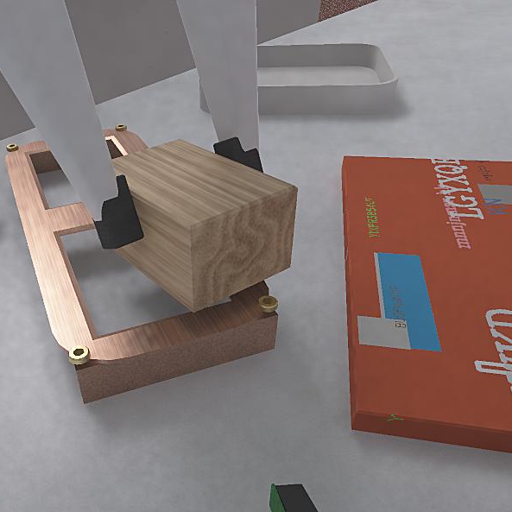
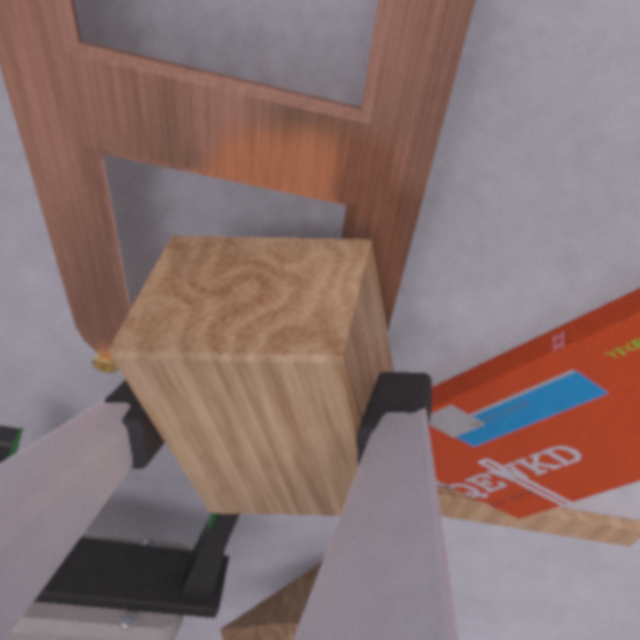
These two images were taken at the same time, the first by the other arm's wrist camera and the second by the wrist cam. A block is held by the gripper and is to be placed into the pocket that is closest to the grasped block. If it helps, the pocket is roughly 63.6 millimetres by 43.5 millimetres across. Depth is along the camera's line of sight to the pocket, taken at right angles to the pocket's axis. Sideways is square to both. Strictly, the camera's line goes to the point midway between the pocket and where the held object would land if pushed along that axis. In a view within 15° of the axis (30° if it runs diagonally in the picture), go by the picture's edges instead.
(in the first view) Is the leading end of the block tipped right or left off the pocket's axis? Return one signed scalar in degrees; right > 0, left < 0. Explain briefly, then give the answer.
Leading end at (187, 254)
20 mm back along its center line: (185, 199)
If it were straight, that would be at (186, 200)
The difference has a component of 0.8 px left
At about 3.15 px/mm, that's 0.8 / 3.15 = 0.3 mm
Its rear end leans asin(0.3 / 20) = 1° that way, so its leading end points right
=> 1
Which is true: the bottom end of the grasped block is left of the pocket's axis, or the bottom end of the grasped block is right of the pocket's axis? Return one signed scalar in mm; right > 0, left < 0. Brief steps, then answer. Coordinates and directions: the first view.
Leading end at (187, 254), pocket at (136, 262)
Gap along the axis ≈ 2.6 mm
Pushed straight in, it lands at (188, 260)
Its miss has a component of 51.3 px right
Scale that way ≈ 2.88 px/mm
Offset = 51.3 / 2.88 = 17.8 mm
=> 17.8
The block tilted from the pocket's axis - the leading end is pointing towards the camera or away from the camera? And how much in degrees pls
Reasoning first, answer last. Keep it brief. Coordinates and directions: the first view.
If it were straight, the block would be seen about 57° from end-on
It's seen about 60° from end-on
Its rear end leans 60 - 57 = 3° away from the camera, so its leading end points towards the camera
=> Towards, 3°
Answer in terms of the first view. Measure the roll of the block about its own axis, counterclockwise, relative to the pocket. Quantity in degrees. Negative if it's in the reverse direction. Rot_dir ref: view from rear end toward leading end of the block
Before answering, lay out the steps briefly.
Across its leading end, its midline runs from (143, 272) to (229, 237)
Matched to the pocket, that would run from (137, 266) to (236, 242)
So it's rolled about 15° counterclockwise
=> 15
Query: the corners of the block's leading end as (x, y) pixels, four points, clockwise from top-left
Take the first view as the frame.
(102, 240), (183, 210), (286, 269), (194, 312)
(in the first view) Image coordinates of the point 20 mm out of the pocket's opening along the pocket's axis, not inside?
(131, 210)
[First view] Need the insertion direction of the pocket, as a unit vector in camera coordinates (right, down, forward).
[0.06, 0.75, 0.65]
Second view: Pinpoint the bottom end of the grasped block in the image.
(301, 328)
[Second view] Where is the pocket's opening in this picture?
(227, 287)
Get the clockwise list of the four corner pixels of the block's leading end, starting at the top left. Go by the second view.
(179, 235), (368, 239), (397, 401), (250, 397)
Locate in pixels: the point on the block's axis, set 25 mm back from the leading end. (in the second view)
(269, 433)
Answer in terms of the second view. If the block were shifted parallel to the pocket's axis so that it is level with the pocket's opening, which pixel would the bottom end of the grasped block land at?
(304, 318)
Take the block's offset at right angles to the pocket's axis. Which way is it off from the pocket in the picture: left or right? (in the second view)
Right
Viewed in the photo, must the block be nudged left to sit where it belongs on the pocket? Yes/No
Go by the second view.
Yes
